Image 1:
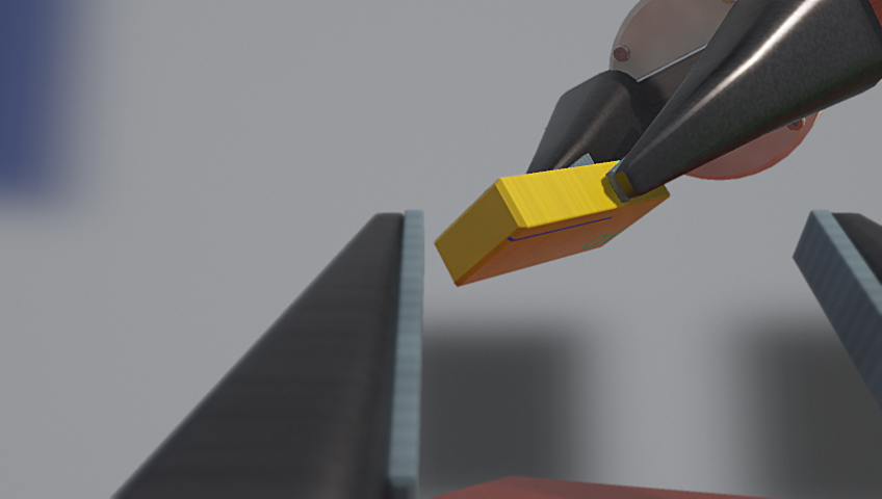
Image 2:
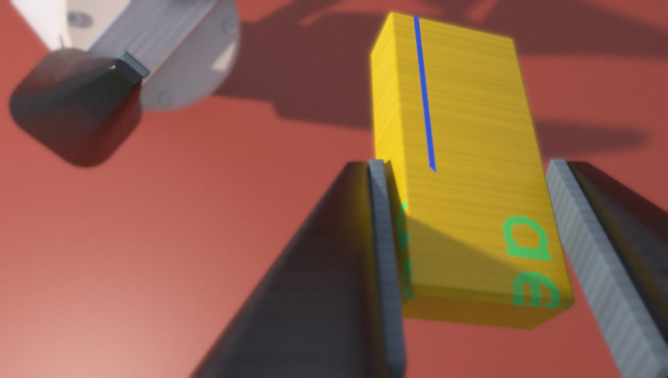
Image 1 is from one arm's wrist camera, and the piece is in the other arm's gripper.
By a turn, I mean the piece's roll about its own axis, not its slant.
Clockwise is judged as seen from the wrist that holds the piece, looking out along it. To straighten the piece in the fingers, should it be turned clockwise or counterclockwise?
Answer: Counterclockwise
